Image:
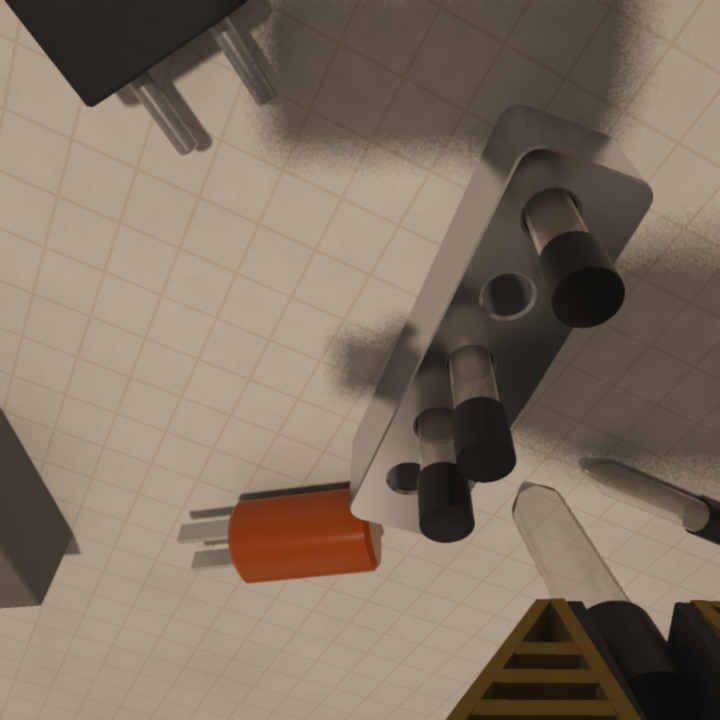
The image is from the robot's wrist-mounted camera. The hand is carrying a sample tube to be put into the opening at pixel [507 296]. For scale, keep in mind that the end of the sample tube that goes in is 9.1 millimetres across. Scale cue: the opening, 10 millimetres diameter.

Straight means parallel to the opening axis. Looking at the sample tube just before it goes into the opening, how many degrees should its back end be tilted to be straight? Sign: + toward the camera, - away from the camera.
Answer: -17.2°
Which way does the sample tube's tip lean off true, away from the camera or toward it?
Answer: Away
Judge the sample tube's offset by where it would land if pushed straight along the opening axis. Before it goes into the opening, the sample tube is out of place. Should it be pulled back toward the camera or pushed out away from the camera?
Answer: Pulled back
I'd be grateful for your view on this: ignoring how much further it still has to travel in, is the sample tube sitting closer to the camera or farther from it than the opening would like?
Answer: farther
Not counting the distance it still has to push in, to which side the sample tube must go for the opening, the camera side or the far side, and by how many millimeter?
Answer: To the camera side, 18.7 mm.
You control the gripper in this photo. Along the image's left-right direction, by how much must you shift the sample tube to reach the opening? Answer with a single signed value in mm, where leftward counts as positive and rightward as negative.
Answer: -5.1 mm
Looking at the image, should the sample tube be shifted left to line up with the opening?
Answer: No
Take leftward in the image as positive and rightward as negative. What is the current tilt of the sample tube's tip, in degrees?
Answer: 9.2°
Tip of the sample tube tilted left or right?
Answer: Left
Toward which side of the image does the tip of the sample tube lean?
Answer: Left
